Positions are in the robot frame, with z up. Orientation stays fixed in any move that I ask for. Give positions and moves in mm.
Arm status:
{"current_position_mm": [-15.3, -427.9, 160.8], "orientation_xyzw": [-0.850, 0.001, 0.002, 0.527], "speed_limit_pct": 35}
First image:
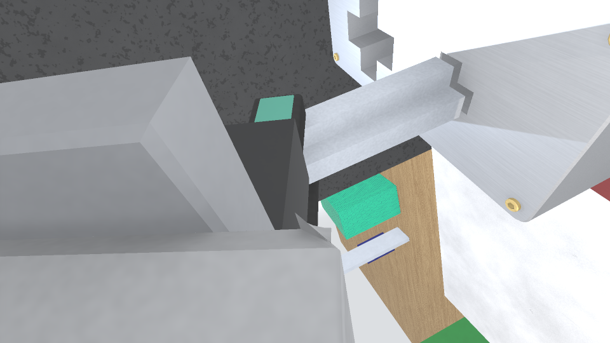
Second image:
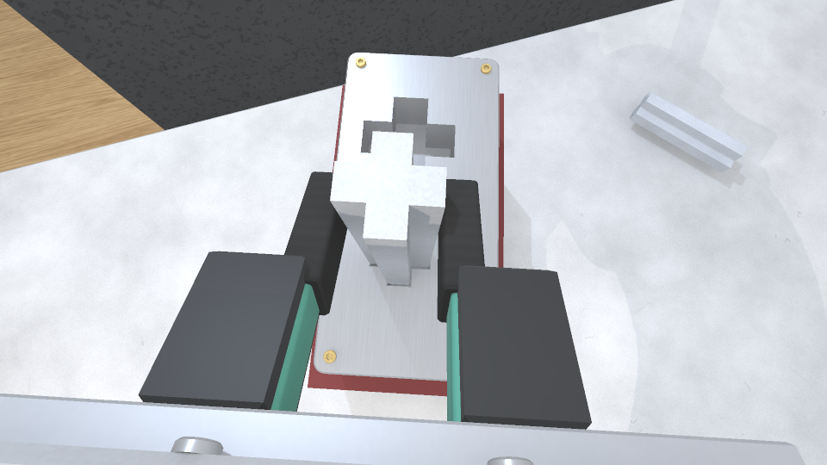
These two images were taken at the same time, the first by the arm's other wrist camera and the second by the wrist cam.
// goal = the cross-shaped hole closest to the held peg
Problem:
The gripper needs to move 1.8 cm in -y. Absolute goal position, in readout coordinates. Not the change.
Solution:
[-15.3, -445.9, 160.8]
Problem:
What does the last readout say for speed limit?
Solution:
35%
